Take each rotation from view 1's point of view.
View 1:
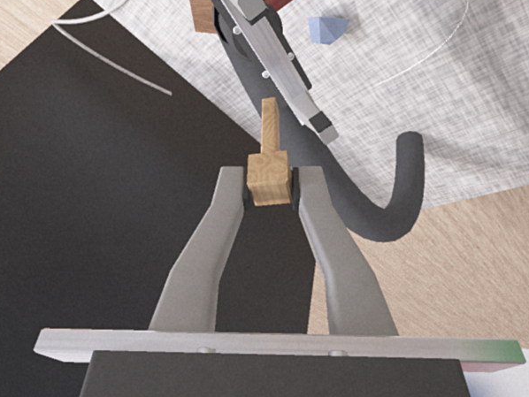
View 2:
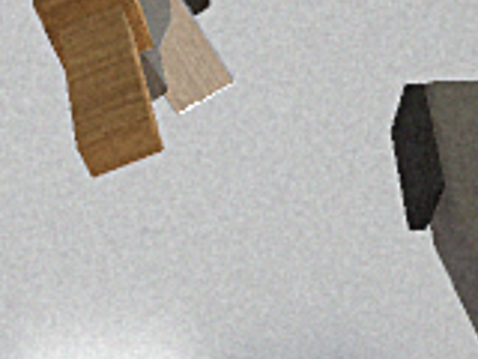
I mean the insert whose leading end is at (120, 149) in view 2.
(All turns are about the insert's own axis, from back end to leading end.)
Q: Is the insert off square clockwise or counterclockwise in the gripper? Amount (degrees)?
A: counterclockwise, 10 degrees
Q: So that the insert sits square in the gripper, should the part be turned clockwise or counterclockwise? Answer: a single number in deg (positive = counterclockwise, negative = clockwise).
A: -10
